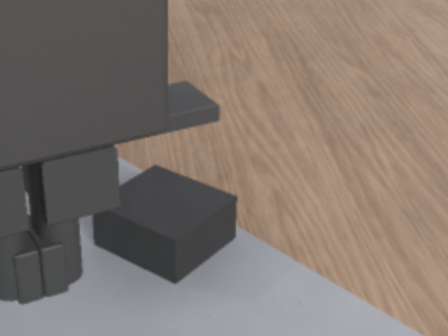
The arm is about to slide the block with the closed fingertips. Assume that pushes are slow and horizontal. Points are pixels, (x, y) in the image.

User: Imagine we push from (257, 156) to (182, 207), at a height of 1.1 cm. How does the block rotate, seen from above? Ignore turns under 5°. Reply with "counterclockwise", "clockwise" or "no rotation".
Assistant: no rotation
